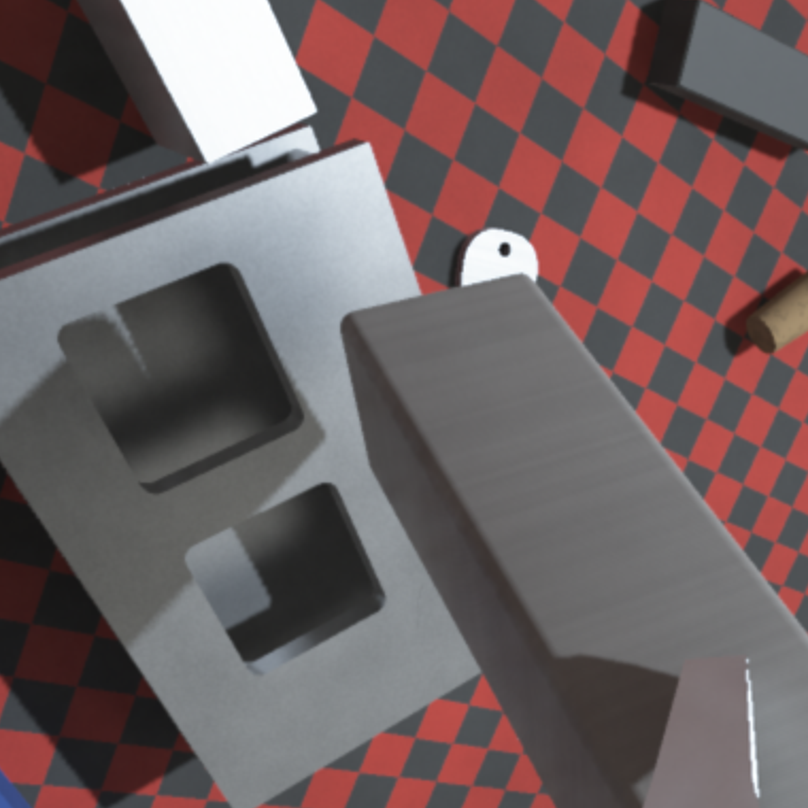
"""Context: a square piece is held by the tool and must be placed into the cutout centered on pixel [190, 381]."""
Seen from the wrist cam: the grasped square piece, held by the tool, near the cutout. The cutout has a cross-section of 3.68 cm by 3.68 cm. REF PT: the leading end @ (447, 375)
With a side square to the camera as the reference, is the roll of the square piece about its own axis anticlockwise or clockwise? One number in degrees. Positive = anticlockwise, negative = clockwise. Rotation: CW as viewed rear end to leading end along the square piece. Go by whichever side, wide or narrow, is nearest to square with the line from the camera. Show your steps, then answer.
Across its leading end, its midline runs from (358, 398) to (532, 353)
Square to the camera, that would run from (370, 424) to (524, 326)
So it's rolled about 21° clockwise
Answer: -21

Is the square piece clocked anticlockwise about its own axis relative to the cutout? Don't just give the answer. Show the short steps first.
Across its leading end, its midline runs from (358, 398) to (532, 353)
Matched to the cutout, that would run from (360, 405) to (531, 345)
So it's rolled about 6° clockwise
Answer: no

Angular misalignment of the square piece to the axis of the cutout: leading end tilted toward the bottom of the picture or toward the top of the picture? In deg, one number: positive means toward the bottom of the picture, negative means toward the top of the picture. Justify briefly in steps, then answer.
Leading end at (447, 375)
50 mm back along its center line: (558, 545)
If it were straight, that would be at (594, 454)
The difference has a component of 87.1 px toward the bottom of the picture
At about 5.74 px/mm, that's 87.1 / 5.74 = 15.2 mm
Its rear end leans asin(15.2 / 50) = 18° that way, so its leading end points toward the top of the picture
Answer: -18

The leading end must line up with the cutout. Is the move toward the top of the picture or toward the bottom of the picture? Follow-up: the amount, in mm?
6.1 mm down

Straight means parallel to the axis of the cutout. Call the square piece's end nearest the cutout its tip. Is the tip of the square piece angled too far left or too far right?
Too far right

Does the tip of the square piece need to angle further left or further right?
Further left

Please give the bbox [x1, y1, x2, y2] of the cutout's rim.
[49, 257, 308, 499]

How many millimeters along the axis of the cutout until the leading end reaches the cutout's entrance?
46.1 mm

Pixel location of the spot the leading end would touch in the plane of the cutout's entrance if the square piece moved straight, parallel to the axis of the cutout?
(347, 320)
